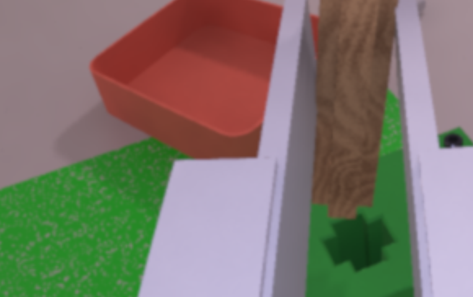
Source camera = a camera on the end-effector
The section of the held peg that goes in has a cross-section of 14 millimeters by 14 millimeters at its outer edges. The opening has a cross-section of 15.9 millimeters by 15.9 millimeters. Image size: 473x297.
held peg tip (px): (341, 195)
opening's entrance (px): (358, 240)
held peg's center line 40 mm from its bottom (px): (354, 50)
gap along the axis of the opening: 13.0 mm
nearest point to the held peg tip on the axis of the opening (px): (354, 207)
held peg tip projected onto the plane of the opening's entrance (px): (346, 228)
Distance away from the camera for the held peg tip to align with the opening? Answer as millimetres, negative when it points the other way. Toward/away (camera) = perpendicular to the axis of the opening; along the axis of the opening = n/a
-3.9
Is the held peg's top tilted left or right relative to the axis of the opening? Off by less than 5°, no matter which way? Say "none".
right
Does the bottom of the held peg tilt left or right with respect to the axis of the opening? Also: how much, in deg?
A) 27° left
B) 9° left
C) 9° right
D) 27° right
B
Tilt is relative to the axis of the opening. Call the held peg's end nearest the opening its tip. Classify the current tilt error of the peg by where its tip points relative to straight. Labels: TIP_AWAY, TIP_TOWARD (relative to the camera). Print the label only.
TIP_TOWARD
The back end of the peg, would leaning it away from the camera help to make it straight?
No
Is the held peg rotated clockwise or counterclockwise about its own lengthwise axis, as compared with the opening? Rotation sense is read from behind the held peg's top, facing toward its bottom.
clockwise
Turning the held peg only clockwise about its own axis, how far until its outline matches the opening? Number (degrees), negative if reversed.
-23
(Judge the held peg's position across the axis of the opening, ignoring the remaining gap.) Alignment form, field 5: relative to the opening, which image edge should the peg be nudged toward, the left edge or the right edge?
Right edge
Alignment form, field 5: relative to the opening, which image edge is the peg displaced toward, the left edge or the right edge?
Left edge
